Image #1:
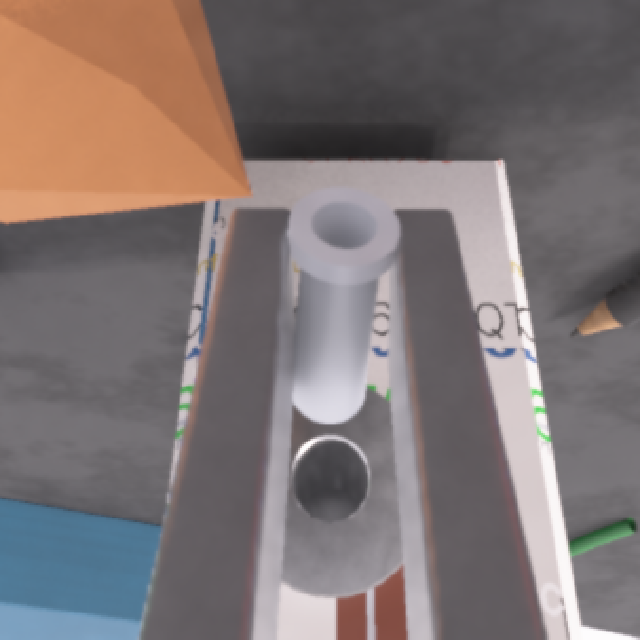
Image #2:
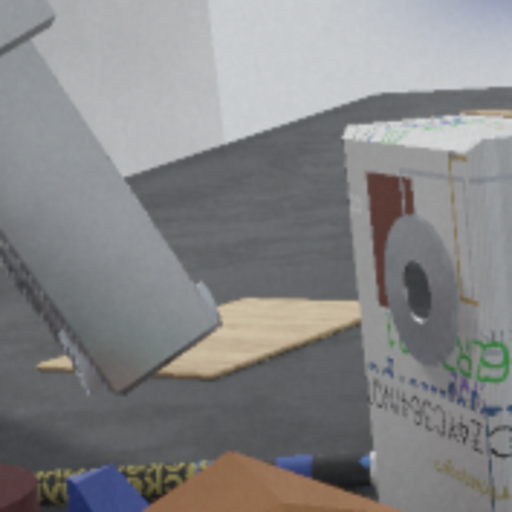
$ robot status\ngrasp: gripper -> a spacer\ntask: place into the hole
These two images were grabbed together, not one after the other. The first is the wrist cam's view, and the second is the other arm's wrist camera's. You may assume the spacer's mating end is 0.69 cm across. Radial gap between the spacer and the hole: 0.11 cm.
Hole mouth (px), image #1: (330, 478)
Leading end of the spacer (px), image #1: (327, 389)
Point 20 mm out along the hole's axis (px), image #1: (328, 409)
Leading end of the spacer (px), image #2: (211, 304)
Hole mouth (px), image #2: (416, 291)
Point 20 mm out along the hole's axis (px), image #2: (292, 311)
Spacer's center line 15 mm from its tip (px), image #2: (110, 348)
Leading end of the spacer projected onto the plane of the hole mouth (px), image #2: (415, 273)
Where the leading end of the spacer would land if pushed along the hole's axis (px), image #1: (330, 505)
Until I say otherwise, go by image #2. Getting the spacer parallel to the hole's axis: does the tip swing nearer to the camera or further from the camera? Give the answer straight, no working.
Further
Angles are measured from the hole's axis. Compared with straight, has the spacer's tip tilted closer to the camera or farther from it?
Closer to the camera.
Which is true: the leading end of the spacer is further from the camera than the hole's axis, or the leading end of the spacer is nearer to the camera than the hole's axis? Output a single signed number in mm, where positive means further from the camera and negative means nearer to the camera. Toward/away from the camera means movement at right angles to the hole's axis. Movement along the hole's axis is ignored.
-0.5
